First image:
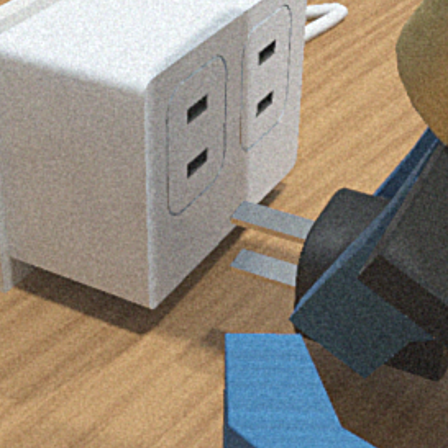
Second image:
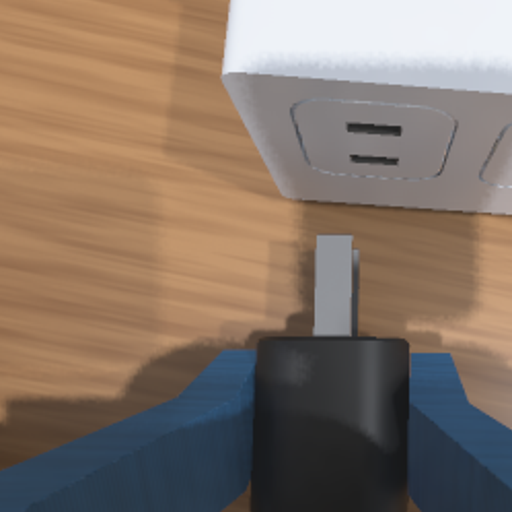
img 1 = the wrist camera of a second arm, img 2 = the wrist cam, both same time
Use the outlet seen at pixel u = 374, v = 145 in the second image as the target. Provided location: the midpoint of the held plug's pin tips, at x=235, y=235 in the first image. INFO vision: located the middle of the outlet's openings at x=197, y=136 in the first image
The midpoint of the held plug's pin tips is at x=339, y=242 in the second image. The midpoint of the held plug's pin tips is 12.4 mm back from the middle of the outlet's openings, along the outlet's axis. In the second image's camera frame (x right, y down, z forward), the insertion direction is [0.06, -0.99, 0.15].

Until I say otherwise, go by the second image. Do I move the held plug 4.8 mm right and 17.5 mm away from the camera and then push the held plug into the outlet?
Not yet. That move goes the wrong way. Swing the held plug's tail end 3 degrees left, pivoting on its leading end. Turn it 4 degrees clockwise, as seen from its tail end. Shift the held plug 4.8 mm right and 17.5 mm toward the camera. Then slide it straight in.

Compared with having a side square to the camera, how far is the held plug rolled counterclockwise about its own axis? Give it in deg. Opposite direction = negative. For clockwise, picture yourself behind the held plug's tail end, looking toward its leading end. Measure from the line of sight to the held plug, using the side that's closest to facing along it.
8
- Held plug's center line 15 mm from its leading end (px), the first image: x=303, y=256
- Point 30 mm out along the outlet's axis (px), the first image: x=332, y=174
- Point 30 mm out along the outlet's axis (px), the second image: x=361, y=331
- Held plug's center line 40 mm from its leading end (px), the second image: x=335, y=461
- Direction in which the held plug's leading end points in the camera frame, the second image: [0.01, -0.99, 0.13]
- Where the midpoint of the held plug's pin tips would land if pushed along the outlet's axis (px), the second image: x=344, y=178
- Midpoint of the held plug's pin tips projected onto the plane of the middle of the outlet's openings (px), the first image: x=183, y=219

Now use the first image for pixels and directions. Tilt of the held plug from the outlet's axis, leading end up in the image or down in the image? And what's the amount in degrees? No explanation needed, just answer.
Down, 1 degree

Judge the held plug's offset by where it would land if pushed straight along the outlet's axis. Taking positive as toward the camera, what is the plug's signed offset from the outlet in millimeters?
-5.2 mm

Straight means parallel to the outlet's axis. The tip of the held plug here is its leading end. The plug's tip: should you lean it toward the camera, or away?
away

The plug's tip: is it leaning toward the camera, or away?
toward
